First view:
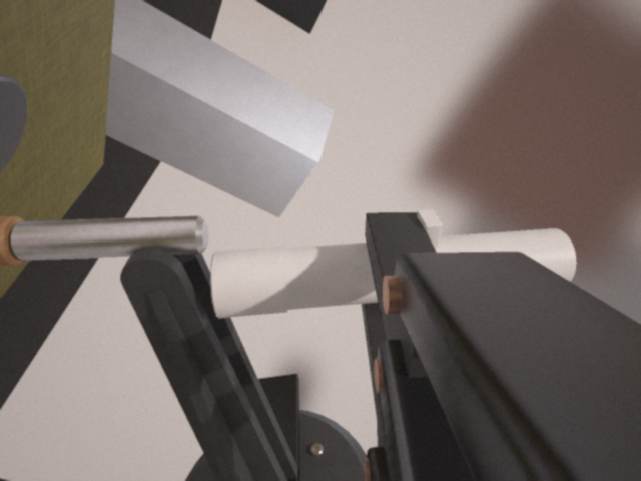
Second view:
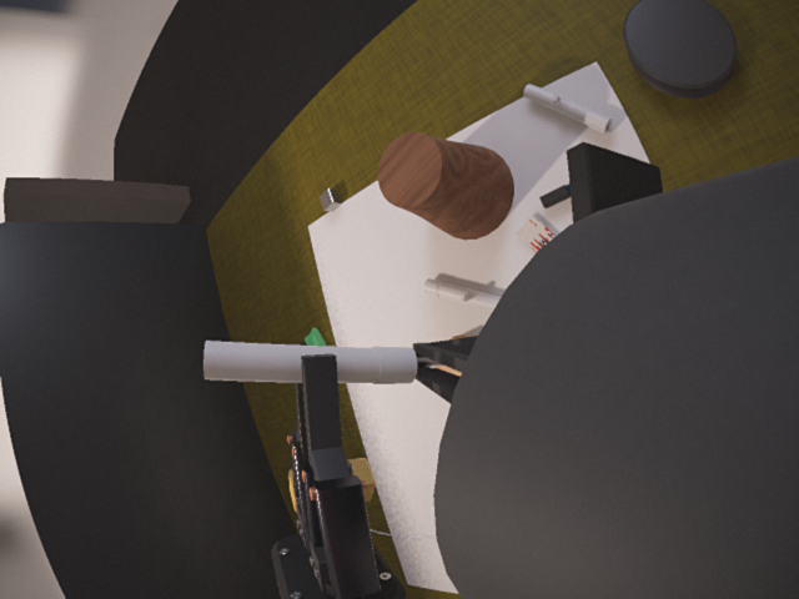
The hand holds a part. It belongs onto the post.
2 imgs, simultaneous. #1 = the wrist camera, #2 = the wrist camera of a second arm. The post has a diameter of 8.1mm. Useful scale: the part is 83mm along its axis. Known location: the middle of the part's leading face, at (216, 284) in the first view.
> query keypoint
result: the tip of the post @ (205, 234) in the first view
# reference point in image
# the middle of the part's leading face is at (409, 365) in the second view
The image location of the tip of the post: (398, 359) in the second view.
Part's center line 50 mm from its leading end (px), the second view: (290, 363)
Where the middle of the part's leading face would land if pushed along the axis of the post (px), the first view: (214, 284)

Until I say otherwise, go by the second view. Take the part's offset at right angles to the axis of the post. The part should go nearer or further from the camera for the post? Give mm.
Further, 13 mm.

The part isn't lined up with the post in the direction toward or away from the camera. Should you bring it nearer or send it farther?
Farther
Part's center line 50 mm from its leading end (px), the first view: (427, 267)
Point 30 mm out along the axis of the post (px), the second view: (334, 362)
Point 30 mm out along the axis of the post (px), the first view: (345, 230)
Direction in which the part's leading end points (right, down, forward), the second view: [0.92, 0.06, 0.38]

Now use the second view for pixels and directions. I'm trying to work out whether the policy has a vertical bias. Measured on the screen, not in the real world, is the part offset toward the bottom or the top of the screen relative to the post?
Bottom

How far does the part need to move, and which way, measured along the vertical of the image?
3 mm toward the top

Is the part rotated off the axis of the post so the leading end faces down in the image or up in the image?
Down

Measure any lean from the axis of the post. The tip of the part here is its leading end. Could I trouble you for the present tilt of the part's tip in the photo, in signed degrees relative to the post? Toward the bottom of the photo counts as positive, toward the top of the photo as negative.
+3.1°
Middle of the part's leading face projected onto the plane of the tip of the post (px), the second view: (410, 365)

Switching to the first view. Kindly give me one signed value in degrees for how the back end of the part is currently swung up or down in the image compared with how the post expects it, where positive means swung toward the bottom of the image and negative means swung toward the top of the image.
-2.1°

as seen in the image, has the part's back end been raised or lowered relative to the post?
it's been raised.
